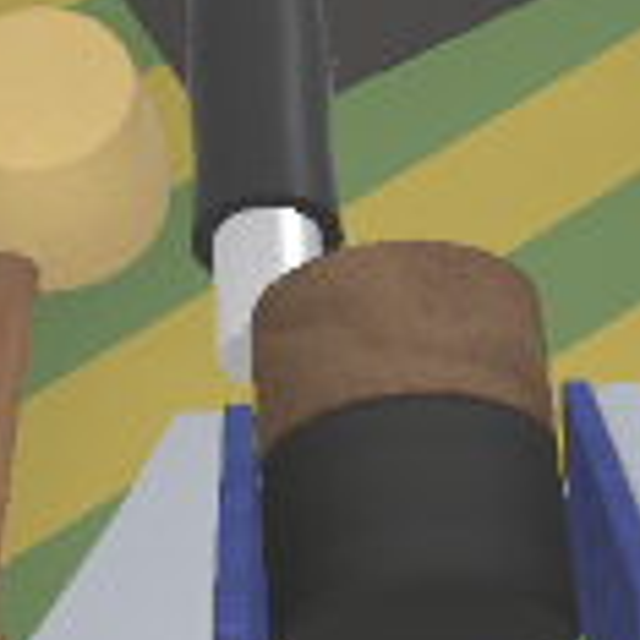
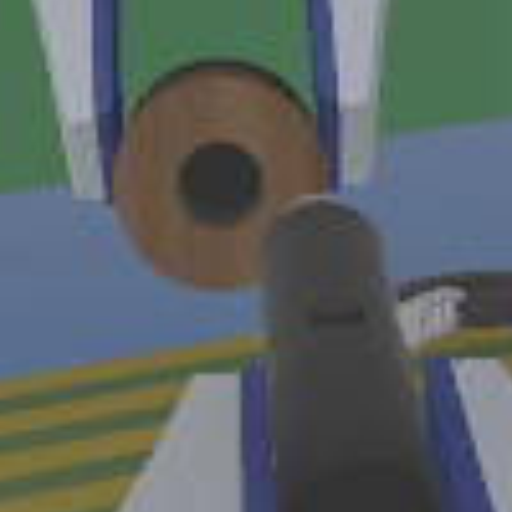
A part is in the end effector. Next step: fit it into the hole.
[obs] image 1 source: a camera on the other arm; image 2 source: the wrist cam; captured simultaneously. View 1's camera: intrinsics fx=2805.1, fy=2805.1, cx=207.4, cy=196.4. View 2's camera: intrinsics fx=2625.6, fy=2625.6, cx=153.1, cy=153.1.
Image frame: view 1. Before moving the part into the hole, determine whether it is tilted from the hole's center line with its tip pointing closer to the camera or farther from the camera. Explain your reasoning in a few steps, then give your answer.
Tip at (272, 357)
30 mm back along its center line: (256, 32)
If it were straight, that would be at (251, 7)
The difference has a component of 23.3 px farther from the camera
At about 8.09 px/mm, that's 23.3 / 8.09 = 2.9 mm
Its rear end leans asin(2.9 / 30) = 6° that way, so its tip points closer to the camera
Answer: closer

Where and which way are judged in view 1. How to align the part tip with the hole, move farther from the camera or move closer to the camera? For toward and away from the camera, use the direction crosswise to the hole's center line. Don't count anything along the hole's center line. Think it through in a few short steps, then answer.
Tip at (272, 357), hole at (395, 317)
Gap along the axis ≈ 0.4 mm
Pushed straight in, it lands at (273, 363)
Its miss has a component of 36.5 px farther from the camera
Scale that way ≈ 7.51 px/mm
Offset = 36.5 / 7.51 = 4.9 mm
Answer: closer

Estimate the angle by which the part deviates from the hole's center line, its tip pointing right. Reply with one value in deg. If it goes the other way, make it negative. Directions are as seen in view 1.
0
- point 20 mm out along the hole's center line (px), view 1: (373, 75)
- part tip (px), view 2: (317, 234)
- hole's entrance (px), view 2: (220, 185)
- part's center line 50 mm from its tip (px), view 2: (341, 400)
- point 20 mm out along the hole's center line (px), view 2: (220, 215)
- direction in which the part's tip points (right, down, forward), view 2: [0.03, -0.21, 0.98]
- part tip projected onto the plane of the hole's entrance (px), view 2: (317, 233)

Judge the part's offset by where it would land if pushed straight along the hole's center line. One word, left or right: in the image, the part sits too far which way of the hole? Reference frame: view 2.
right

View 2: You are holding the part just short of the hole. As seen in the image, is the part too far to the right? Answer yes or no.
Yes
